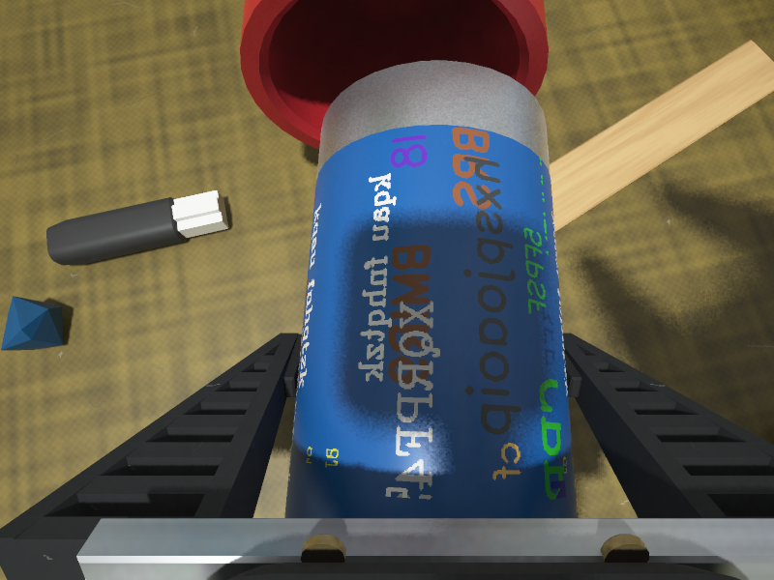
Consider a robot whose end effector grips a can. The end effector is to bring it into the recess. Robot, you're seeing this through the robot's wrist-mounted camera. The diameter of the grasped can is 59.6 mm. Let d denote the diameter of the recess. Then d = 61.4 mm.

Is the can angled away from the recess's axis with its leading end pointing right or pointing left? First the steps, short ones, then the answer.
Leading end at [431, 138]
50 mm back along its center line: [429, 314]
If it were straight, that would be at [436, 317]
The difference has a component of 6.8 px left
At about 4.11 px/mm, that's 6.8 / 4.11 = 1.7 mm
Its tail end leans asin(1.7 / 50) = 2° that way, so its leading end points right
Final answer: right

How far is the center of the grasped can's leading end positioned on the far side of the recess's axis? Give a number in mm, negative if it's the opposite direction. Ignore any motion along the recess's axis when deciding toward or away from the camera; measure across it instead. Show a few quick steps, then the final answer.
Leading end at [431, 138], recess at [393, 86]
Gap along the axis ≈ 6.3 mm
Pushed straight in, it lands at [430, 118]
Its miss has a component of 32.9 px away from the camera
Scale that way ≈ 2.41 px/mm
Offset = 32.9 / 2.41 = 13.7 mm
Final answer: 13.7

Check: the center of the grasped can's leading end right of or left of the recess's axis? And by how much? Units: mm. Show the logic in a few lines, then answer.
Leading end at [431, 138], recess at [393, 86]
Gap along the axis ≈ 6.3 mm
Pushed straight in, it lands at [430, 118]
Its miss has a component of 36.5 px right
Scale that way ≈ 3.79 px/mm
Offset = 36.5 / 3.79 = 9.6 mm
Final answer: right, 9.6 mm

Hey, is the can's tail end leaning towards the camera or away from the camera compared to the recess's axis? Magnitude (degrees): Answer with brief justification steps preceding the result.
Leading end at [431, 138]
50 mm back along its center line: [429, 314]
If it were straight, that would be at [436, 317]
The difference has a component of 2.3 px towards the camera
At about 0.82 px/mm, that's 2.3 / 0.82 = 2.8 mm
Its tail end leans asin(2.8 / 50) = 3° that way, so its leading end points away from the camera
Final answer: towards, 3 degrees
